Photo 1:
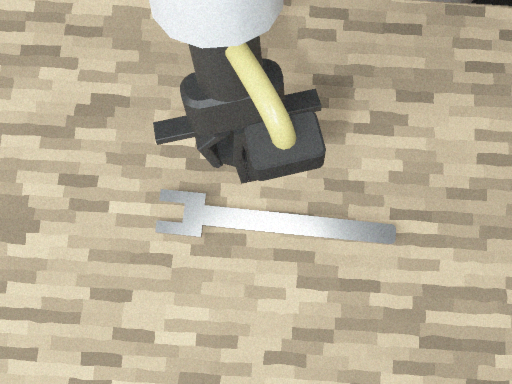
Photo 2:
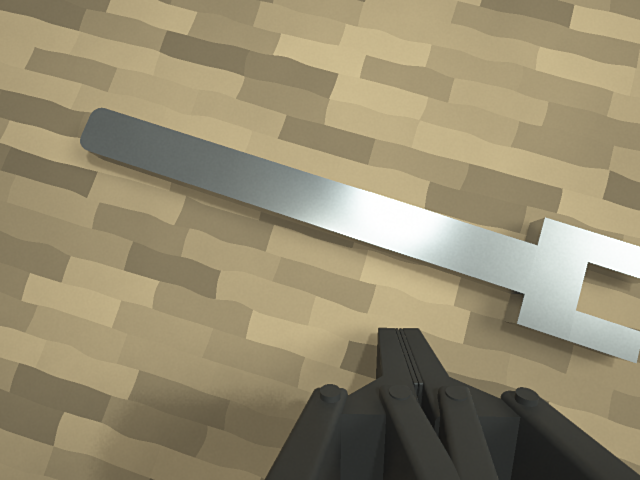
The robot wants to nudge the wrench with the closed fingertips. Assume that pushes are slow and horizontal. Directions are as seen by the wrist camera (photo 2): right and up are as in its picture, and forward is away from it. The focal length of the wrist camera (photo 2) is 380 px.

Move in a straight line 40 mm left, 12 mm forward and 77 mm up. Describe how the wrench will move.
It slides, and turns clockwise by about 20° (seen from above).
